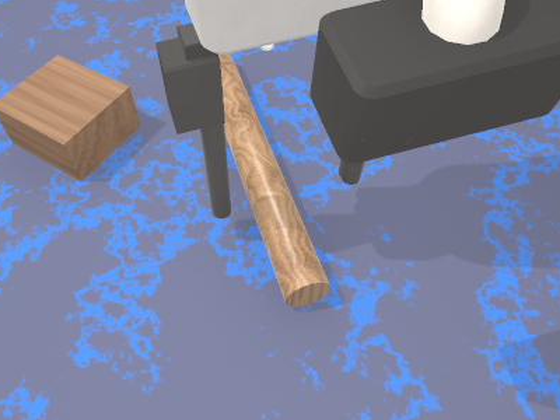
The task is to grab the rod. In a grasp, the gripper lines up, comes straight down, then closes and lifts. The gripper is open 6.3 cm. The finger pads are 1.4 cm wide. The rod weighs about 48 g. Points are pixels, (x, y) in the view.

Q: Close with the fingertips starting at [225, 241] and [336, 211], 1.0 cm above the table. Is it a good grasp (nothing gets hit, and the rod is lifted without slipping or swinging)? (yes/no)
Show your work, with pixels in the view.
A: Way in: clear.
The fingers overlap it by 1.3 cm from their tips.
Width at the pads: 2.2 cm
Once gripped, the pads press on it head-on.
Weight: about 48 g
Center of mass: [251, 151], 5.5 cm horizontally from the middle of where it's gripped
The pads can hold that.
Answer: yes
